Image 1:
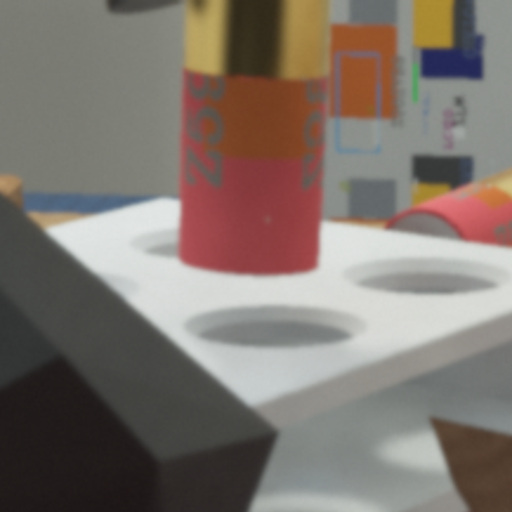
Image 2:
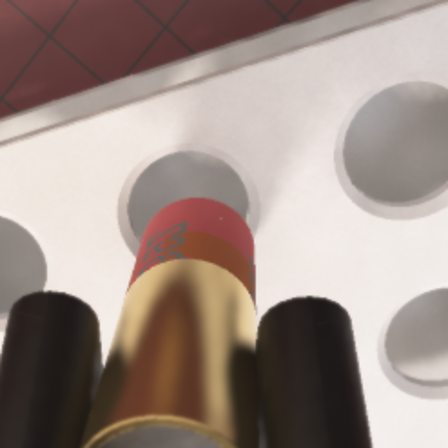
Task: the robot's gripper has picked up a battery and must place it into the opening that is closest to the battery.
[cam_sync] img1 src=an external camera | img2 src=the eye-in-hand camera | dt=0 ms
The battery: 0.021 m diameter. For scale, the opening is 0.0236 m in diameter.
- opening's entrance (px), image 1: (275, 325)
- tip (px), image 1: (248, 265)
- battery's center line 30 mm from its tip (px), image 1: (256, 56)
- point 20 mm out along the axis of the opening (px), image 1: (274, 190)
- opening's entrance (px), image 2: (188, 213)
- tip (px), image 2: (197, 250)
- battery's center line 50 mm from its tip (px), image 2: (177, 398)
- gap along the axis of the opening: 8.5 mm
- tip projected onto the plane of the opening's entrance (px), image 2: (197, 234)
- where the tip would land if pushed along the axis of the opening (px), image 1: (249, 322)
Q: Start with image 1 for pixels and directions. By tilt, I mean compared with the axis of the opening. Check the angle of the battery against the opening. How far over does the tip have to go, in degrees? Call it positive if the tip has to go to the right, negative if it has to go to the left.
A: +3°
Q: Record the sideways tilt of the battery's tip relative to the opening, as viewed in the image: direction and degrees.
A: Left, 3°
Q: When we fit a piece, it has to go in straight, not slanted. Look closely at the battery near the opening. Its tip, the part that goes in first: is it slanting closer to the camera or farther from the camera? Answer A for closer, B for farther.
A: A
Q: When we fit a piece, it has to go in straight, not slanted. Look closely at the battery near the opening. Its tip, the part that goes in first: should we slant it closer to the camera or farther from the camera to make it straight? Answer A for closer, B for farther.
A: B
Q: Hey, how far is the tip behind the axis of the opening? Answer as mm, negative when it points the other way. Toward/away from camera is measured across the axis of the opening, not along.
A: 2.2
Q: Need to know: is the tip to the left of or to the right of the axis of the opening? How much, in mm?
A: left, 3.9 mm
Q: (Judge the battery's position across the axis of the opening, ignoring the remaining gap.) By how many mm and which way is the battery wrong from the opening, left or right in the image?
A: 3.9 mm left
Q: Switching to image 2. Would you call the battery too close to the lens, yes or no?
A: No
